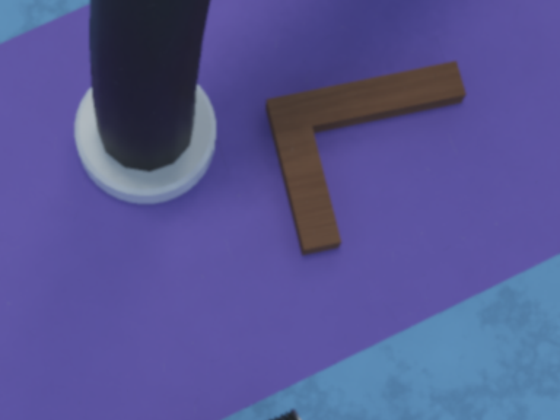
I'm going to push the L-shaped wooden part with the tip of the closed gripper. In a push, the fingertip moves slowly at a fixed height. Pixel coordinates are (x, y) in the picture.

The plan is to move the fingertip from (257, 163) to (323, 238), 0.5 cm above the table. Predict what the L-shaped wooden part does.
It slides, and turns counterclockwise by about 15° (seen from above).
